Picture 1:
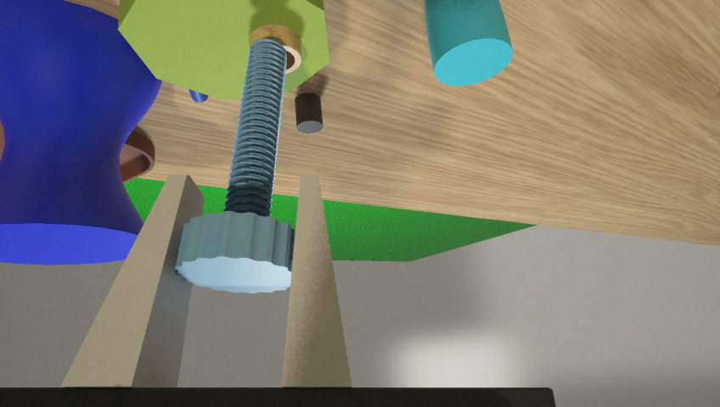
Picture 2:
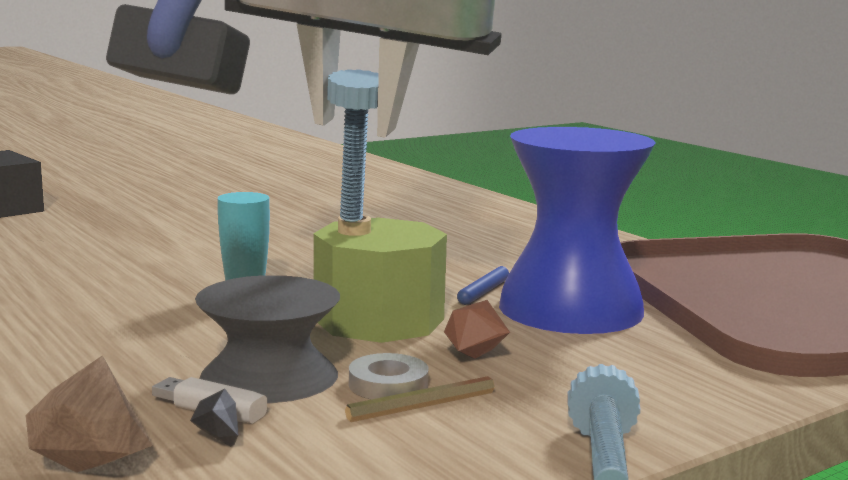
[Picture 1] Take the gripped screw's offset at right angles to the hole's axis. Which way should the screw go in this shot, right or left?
It should go right.
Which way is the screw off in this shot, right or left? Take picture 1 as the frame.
It's off to the left.
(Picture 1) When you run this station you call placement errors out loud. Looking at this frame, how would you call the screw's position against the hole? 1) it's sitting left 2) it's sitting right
1
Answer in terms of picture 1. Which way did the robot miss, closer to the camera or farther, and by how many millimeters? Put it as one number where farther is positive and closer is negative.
-7.2 mm
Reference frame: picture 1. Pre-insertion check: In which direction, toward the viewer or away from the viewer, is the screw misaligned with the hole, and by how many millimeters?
Toward the viewer, 7.2 mm
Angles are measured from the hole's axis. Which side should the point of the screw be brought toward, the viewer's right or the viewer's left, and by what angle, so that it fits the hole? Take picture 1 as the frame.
The viewer's left, 8°
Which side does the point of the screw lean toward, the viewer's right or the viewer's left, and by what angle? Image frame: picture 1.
The viewer's right, 8°
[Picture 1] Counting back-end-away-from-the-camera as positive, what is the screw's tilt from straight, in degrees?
-9 degrees
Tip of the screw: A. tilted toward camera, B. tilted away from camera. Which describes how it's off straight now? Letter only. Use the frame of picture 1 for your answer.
B
